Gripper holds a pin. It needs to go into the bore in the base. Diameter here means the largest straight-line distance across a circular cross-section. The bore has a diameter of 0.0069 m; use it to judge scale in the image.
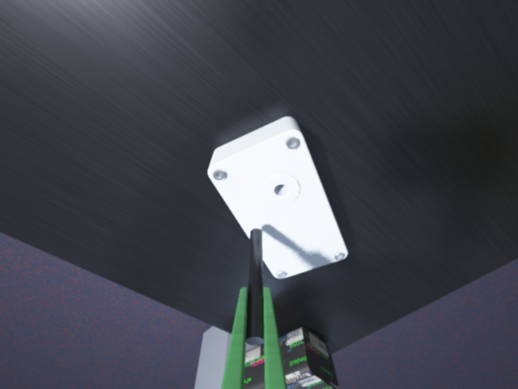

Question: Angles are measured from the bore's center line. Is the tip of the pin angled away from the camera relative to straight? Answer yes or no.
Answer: no

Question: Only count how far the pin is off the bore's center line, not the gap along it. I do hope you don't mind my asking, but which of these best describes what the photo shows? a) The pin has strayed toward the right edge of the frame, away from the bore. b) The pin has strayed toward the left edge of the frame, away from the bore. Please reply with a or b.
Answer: b

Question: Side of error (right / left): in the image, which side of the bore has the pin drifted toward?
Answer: Left

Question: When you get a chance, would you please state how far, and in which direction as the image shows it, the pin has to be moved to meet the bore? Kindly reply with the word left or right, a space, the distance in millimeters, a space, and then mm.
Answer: right 14.3 mm

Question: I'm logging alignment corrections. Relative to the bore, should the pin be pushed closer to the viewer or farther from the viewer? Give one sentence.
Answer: It should be pushed closer to the viewer.

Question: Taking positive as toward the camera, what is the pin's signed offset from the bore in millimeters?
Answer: -19.5 mm

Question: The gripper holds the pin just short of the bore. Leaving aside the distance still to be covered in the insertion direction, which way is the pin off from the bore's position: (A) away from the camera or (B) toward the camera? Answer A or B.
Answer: A
